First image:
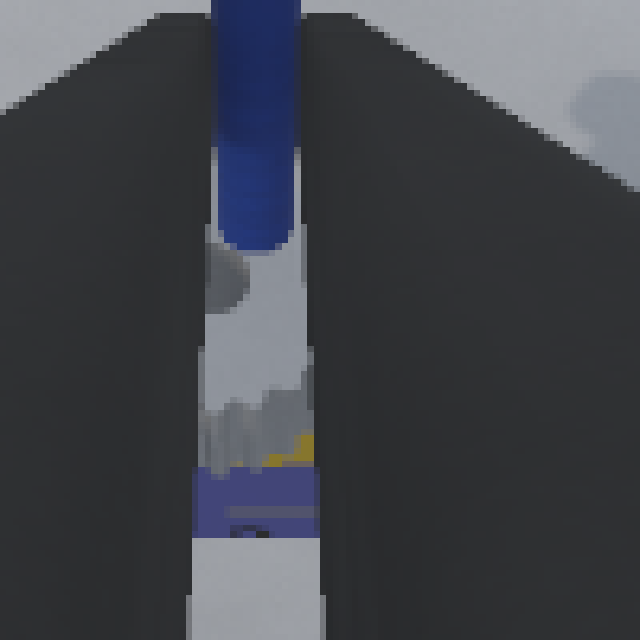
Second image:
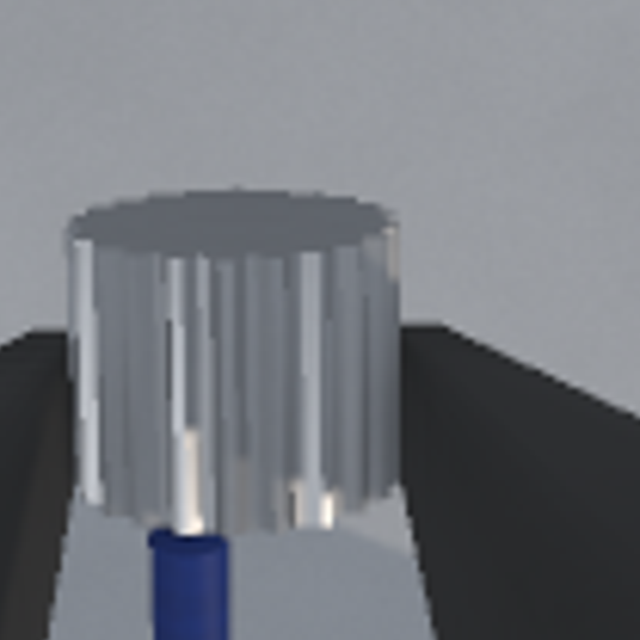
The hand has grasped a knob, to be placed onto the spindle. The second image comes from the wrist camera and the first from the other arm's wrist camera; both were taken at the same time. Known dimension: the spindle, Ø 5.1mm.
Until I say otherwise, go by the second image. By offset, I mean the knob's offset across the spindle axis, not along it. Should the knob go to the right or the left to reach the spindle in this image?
The left
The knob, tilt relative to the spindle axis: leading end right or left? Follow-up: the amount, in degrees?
0 degrees
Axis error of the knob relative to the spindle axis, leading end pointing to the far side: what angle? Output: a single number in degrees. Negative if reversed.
-11
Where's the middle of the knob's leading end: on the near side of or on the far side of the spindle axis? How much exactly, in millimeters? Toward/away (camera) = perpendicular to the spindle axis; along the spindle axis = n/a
1.3 mm to the near side
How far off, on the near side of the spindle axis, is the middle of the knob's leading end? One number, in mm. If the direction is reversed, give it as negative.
1.3
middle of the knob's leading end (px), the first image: [211, 279]
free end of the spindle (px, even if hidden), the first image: [256, 229]
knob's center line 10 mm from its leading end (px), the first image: [214, 327]
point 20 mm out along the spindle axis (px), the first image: [256, 374]
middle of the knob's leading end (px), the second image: [237, 476]
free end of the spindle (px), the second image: [188, 524]
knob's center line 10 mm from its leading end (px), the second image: [234, 321]
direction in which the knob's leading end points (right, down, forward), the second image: [0.02, 1.00, 0.02]
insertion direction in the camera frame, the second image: [0.01, 0.98, 0.21]
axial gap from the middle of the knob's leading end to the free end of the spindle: 4.3 mm
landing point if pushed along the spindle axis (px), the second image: [237, 535]
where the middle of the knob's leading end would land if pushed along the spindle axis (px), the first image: [209, 244]
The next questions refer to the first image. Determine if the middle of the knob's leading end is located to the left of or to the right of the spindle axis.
left
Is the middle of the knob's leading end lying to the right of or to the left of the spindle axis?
left
